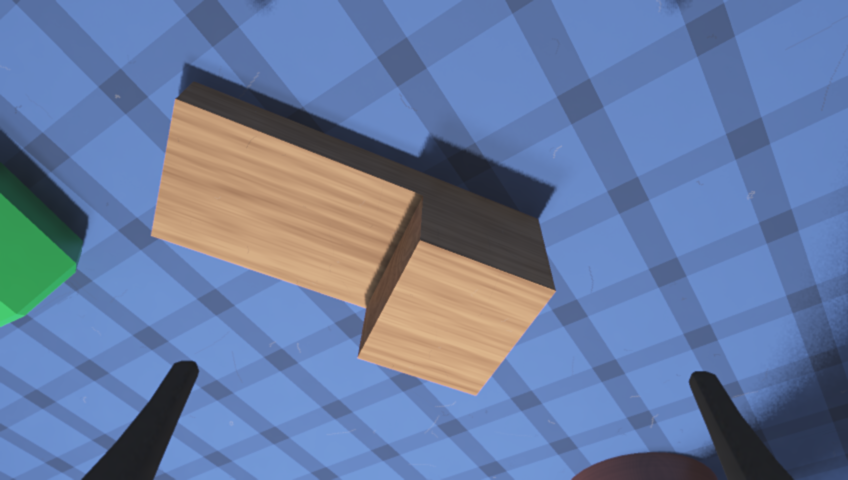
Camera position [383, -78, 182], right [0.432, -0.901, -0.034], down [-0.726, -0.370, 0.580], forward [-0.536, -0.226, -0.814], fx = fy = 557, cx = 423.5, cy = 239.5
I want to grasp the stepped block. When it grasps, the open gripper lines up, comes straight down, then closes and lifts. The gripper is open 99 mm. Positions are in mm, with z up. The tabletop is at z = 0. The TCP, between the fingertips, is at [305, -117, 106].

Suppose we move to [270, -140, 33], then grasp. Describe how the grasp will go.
It slips out as the fingers close.

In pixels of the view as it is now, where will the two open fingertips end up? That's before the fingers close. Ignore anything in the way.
[318, 288] and [600, 293]
